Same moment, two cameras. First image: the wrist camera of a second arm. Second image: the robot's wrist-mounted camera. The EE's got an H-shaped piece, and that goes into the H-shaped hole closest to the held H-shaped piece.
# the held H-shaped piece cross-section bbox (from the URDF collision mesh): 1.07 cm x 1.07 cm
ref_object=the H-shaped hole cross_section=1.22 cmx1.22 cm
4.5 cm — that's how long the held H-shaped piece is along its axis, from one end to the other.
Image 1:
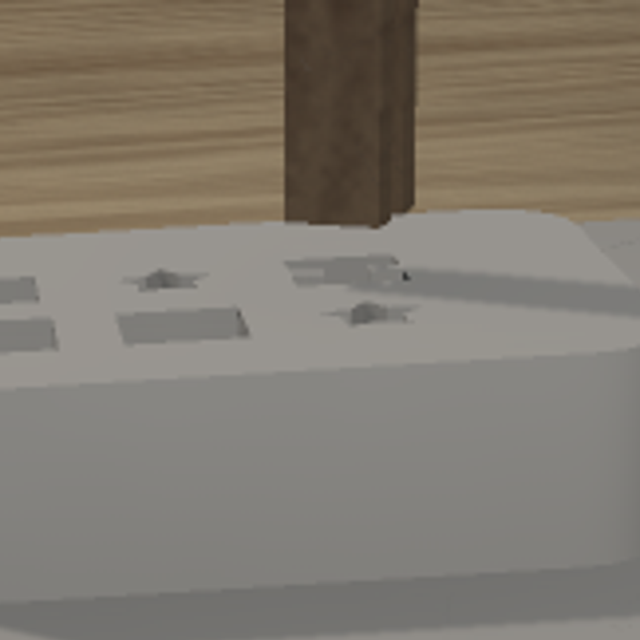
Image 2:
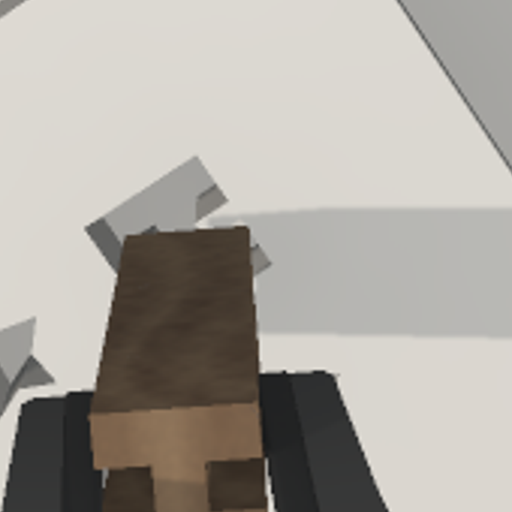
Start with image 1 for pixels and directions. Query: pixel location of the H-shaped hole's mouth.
(345, 270)

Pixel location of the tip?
(349, 215)

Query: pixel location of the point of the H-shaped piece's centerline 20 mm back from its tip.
(351, 22)

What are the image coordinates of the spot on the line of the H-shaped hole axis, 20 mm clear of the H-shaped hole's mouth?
(345, 81)

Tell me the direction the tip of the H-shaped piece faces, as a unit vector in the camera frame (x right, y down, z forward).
[0.04, 0.91, 0.42]

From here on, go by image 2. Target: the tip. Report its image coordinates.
(192, 290)

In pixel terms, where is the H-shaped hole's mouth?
(178, 246)

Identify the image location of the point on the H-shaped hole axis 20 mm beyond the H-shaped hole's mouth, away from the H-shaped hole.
(170, 316)

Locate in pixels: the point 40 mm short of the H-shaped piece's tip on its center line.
(182, 461)

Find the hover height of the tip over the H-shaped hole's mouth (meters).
0.006 m

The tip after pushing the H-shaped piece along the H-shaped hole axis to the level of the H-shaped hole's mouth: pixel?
(193, 268)

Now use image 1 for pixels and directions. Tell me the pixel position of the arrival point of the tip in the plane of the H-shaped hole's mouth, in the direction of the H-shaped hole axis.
(349, 275)

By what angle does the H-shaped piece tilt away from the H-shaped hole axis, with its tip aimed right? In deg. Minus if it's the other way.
-1

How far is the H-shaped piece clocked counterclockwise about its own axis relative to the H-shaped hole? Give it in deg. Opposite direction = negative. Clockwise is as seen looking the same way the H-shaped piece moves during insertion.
-29

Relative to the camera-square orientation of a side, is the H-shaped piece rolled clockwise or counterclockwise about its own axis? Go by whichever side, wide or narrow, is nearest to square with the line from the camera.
clockwise

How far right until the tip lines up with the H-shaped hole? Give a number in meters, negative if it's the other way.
0.000

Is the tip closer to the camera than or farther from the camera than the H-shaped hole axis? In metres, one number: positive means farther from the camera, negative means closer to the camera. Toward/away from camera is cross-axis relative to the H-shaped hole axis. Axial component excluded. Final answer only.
-0.002

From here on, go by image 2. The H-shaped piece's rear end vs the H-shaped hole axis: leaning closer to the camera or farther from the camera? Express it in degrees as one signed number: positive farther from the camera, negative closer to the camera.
-1
